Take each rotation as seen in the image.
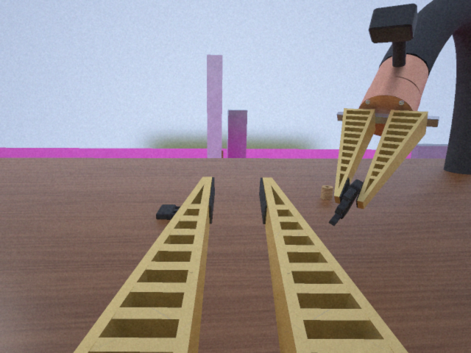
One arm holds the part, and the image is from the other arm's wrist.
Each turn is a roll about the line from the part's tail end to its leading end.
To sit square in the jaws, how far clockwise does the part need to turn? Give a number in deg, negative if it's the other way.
-20

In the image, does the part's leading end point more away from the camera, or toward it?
toward
